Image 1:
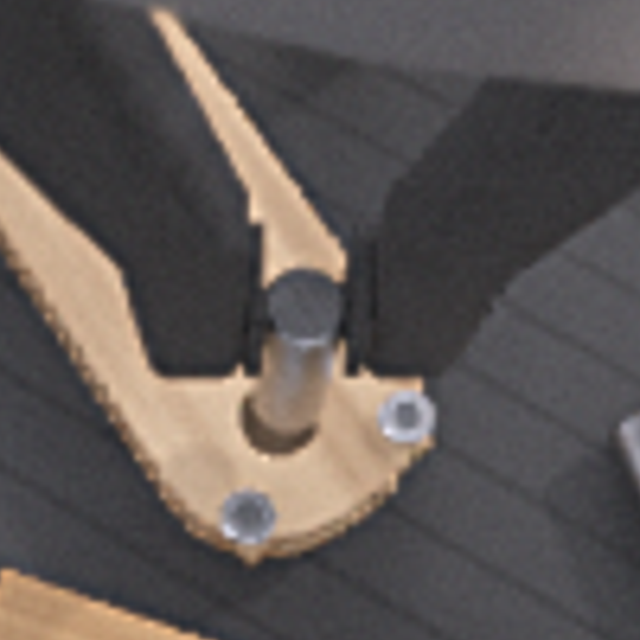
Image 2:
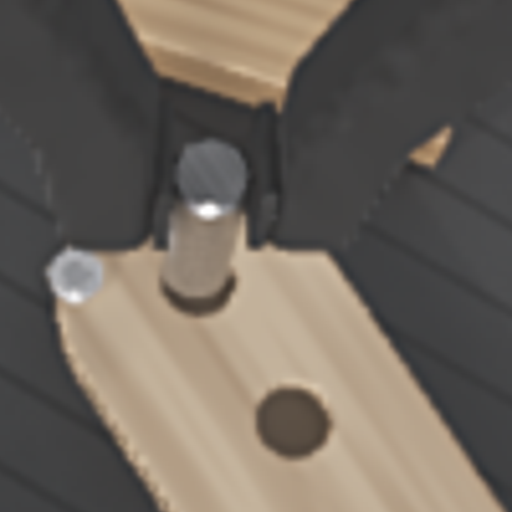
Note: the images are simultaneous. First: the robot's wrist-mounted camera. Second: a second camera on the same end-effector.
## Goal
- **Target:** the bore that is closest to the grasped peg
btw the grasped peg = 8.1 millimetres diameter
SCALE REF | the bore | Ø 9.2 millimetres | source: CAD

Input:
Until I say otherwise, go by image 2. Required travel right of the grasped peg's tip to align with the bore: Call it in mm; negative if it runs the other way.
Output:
0.8
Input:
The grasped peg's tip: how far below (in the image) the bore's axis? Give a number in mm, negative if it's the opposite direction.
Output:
0.2
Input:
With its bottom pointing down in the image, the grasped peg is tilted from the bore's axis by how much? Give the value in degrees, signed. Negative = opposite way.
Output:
1
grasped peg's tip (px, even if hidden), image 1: [288, 398]
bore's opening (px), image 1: [278, 418]
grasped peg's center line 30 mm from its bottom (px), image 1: [304, 310]
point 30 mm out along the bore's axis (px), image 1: [293, 331]
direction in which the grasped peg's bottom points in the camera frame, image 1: [0.00, 0.28, 0.96]
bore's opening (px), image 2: [198, 278]
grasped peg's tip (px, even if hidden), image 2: [195, 265]
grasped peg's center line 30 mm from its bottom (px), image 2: [210, 180]
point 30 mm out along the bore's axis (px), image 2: [213, 204]
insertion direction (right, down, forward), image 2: [0.00, 0.27, 0.96]
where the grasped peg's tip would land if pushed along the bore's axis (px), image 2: [192, 280]
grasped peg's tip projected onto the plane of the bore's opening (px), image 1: [285, 415]
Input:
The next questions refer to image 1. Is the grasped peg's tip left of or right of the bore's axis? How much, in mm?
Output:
right, 0.7 mm
